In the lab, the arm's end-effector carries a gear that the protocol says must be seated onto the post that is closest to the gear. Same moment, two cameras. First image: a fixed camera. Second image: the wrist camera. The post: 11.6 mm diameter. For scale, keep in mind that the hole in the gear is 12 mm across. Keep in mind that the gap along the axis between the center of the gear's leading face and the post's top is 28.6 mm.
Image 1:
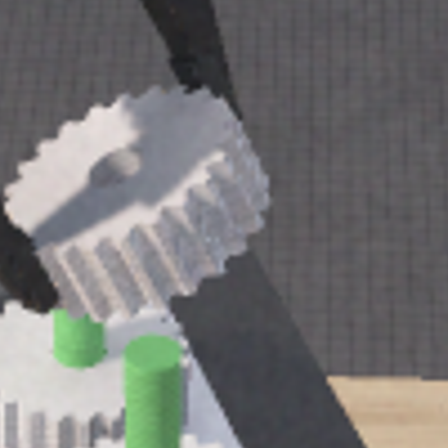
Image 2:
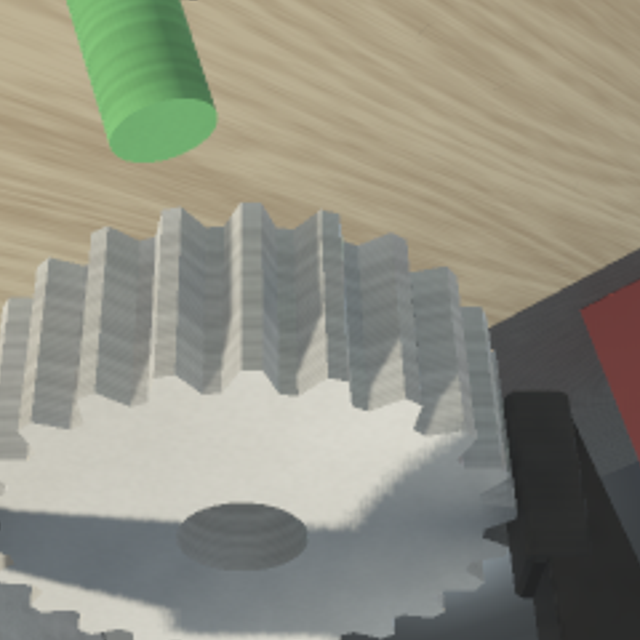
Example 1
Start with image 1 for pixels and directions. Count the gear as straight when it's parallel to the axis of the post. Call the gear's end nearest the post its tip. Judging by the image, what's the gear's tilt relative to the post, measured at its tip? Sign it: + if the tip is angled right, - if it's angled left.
24°
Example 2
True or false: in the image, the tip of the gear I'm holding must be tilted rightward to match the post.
False
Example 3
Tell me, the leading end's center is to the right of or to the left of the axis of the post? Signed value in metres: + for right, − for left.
0.000
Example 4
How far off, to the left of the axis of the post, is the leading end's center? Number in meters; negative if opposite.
0.000
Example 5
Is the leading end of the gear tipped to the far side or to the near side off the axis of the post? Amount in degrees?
Near side, 1°
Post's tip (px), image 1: [153, 352]
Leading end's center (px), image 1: [153, 236]
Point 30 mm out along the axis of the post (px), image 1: [153, 230]
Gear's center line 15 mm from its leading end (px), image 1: [121, 177]
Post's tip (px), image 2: [163, 131]
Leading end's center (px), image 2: [242, 383]
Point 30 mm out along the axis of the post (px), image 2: [246, 395]
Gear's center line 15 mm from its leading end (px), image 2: [242, 513]
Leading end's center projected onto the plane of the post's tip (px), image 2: [163, 131]
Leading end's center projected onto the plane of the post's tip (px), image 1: [153, 352]
